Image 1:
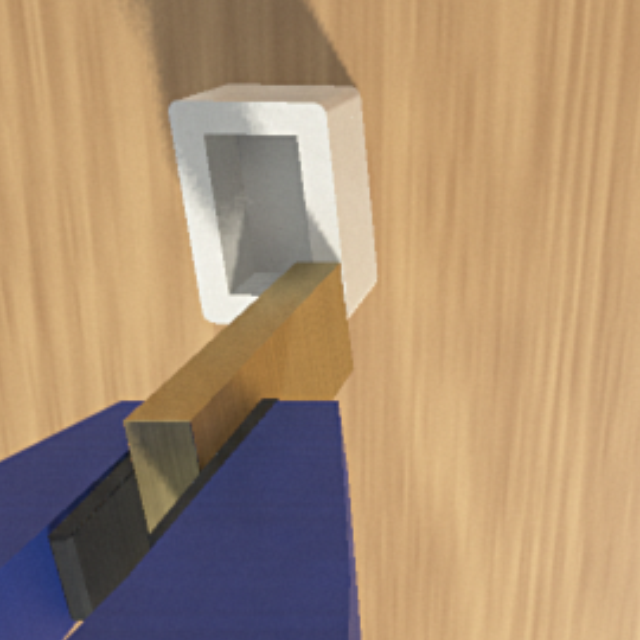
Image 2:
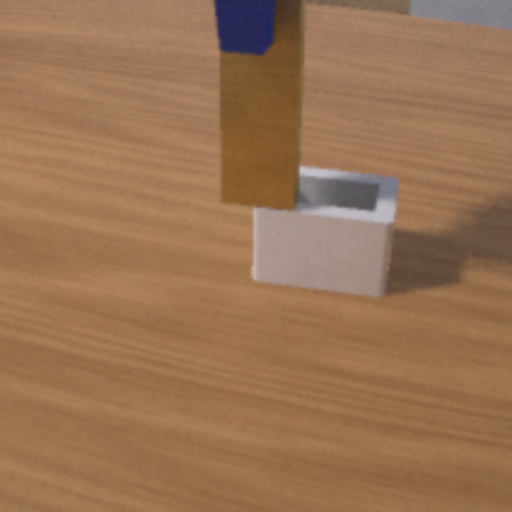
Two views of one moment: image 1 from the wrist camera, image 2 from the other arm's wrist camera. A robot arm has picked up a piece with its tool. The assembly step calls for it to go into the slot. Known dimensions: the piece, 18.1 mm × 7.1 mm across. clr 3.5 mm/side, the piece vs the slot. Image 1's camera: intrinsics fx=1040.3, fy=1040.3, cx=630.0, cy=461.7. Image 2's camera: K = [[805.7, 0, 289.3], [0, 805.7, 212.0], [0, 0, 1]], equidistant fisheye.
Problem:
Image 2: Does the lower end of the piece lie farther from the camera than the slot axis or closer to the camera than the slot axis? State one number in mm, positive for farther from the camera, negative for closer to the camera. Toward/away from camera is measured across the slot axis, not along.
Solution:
-6
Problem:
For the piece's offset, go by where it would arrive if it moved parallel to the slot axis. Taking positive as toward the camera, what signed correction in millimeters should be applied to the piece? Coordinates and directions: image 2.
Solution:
-6 mm
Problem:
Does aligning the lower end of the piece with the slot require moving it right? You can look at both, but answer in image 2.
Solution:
yes
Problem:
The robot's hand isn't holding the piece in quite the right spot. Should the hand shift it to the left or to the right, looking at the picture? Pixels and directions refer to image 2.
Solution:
It should shift it to the right.
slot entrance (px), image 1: (261, 218)
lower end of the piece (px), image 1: (325, 316)
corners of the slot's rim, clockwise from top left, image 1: (203, 133), (297, 135), (316, 296), (228, 295)
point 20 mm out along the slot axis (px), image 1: (216, 250)
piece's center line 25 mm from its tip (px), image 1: (279, 371)
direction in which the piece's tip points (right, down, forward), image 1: [0.00, -0.44, 0.90]
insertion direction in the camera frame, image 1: [0.00, -0.44, 0.90]
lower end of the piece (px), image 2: (260, 200)
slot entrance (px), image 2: (328, 191)
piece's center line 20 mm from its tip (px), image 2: (261, 127)
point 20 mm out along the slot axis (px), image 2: (332, 120)
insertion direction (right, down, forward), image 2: [-0.03, 0.85, 0.52]
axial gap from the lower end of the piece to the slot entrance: 0 mm
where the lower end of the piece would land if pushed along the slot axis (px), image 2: (260, 200)
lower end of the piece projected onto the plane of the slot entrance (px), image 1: (326, 316)
